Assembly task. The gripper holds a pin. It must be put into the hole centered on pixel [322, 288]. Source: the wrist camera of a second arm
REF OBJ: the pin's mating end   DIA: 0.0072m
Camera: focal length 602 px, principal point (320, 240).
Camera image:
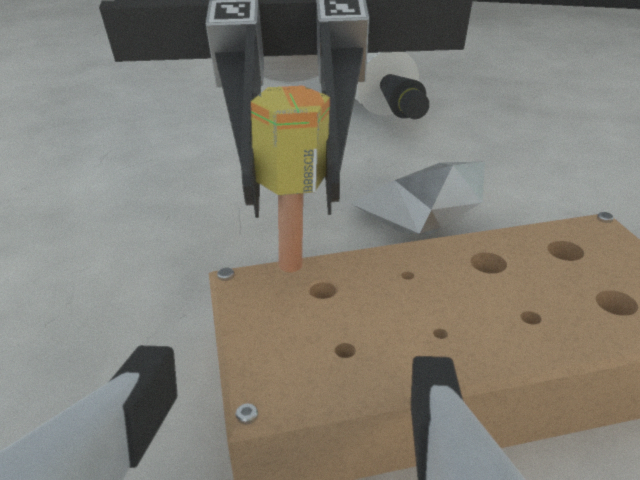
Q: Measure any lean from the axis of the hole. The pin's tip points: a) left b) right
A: a
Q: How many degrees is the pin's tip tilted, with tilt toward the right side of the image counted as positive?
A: -3°
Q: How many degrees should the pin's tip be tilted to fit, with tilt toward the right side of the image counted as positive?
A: 3°
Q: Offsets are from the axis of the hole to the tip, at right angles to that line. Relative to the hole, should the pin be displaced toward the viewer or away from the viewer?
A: Toward the viewer
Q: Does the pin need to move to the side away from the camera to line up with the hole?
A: No
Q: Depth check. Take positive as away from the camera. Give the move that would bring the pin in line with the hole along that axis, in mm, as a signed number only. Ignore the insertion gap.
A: -2.9
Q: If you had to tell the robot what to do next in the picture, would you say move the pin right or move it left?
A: I'd say move it right.
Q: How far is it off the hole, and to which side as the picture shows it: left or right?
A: 9.7 mm to the left
